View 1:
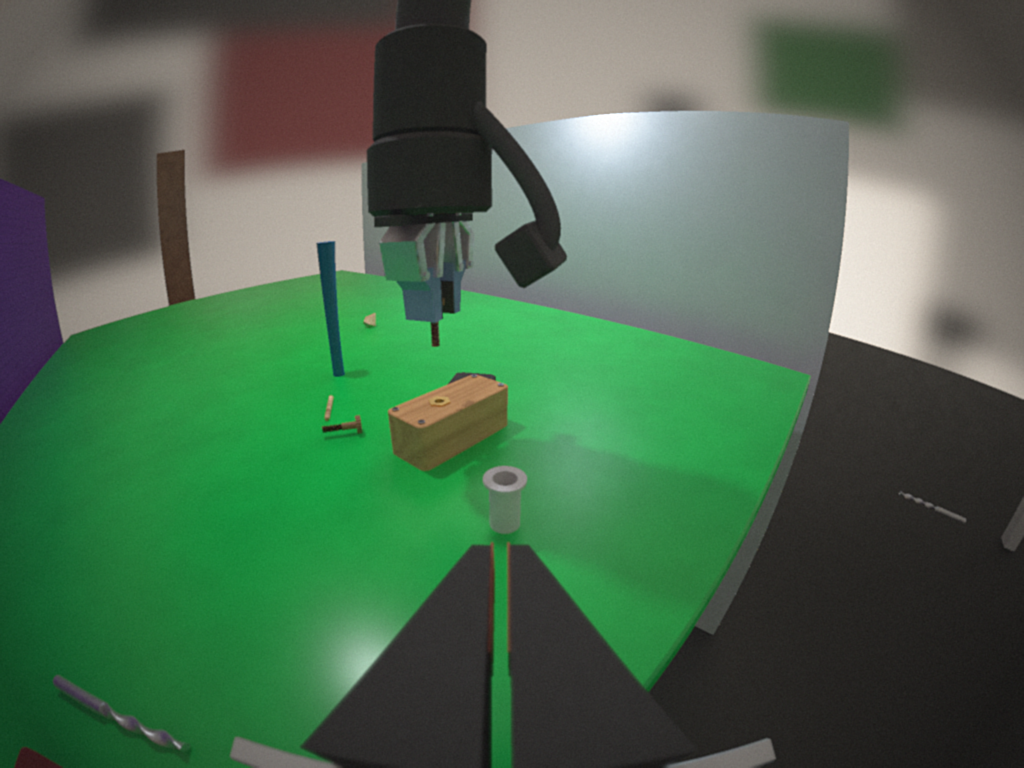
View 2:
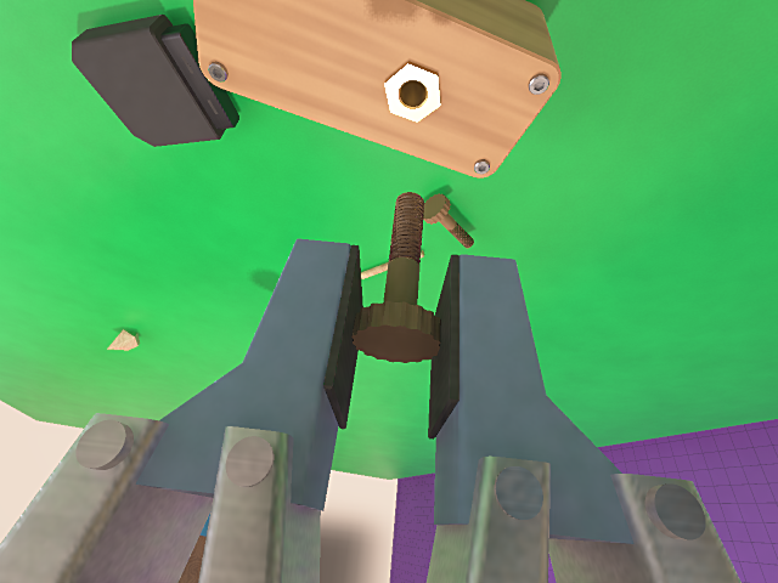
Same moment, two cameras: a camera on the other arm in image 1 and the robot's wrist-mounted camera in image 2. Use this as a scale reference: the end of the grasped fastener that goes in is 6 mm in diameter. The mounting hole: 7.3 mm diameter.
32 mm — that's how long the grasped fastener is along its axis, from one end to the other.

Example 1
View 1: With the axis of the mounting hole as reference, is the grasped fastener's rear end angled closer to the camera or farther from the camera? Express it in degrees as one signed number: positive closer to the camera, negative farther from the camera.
0
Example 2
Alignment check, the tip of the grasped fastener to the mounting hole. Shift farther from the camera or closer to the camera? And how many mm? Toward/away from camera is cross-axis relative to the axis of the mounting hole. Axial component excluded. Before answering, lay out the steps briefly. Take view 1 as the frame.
View 1: leading end at [435, 345], mounting hole at [439, 400]
View 2: leading end at [410, 202], mounting hole at [412, 95]
Let g be the gap along the axis, d the offset away from view 1's camera, and s the offset to the right in view 1
s ≈ -0.4 mm
In view 1 it looks 36.7 mm out along the axis: 0.91 g + 0.42 d = 36.7
In view 2 it looks 2.0 mm across the axis (right is positive): -0.83 d - 0.56 s = 2.0
Solving: g = 41.3 mm, d = -2.1 mm
Answer: 2.1 mm farther
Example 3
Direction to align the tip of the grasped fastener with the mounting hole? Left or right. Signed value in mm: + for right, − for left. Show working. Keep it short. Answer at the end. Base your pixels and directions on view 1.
Leading end at [435, 345], mounting hole at [439, 400]
Gap along the axis ≈ 41.4 mm
Pushed straight in, it lands at [438, 401]
Its miss has a component of 0.5 px left
Scale that way ≈ 1.41 px/mm
Offset = 0.5 / 1.41 = 0.4 mm
Answer: 0.4
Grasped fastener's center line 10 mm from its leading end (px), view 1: [435, 331]
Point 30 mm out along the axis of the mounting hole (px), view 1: [437, 360]
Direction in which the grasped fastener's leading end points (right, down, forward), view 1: [0.00, 0.92, 0.39]
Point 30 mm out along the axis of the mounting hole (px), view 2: [404, 167]
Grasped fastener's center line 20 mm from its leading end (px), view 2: [402, 283]
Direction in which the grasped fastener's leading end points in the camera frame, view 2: [0.10, -0.83, 0.55]
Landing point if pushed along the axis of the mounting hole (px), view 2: [420, 92]
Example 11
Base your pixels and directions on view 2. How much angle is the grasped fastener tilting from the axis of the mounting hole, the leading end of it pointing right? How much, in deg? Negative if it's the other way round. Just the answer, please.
0
